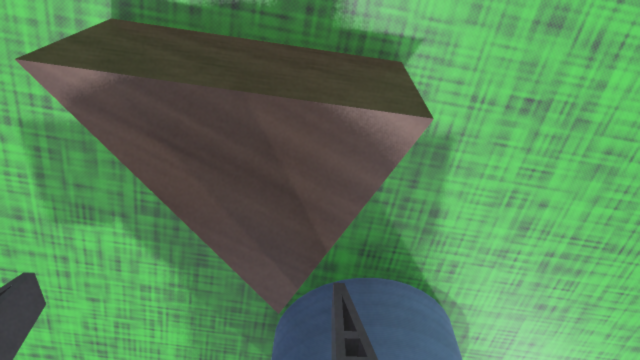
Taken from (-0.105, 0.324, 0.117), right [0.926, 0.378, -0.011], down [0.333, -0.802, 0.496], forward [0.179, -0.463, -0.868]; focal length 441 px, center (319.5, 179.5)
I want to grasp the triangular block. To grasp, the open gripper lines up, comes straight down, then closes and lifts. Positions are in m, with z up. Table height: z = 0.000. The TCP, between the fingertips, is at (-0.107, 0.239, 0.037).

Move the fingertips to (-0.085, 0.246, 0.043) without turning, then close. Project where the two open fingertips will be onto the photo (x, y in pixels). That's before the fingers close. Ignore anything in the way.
(125, 313) and (430, 323)

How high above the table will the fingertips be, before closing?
0.043 m

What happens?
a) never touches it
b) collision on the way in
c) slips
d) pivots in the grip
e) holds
a

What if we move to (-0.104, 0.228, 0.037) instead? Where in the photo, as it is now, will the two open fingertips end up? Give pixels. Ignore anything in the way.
(49, 320) and (327, 329)
